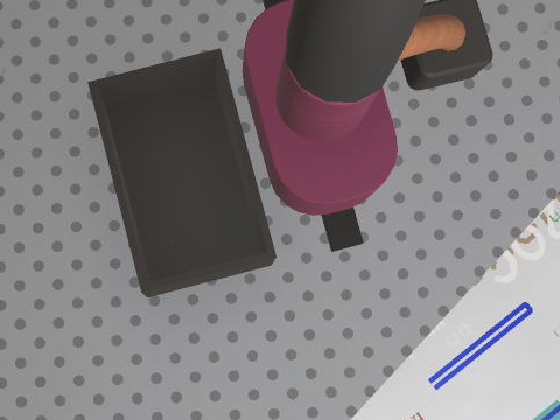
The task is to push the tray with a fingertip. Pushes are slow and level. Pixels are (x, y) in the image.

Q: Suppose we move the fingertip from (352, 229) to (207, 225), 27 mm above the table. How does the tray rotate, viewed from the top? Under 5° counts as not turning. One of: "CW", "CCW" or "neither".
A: CW
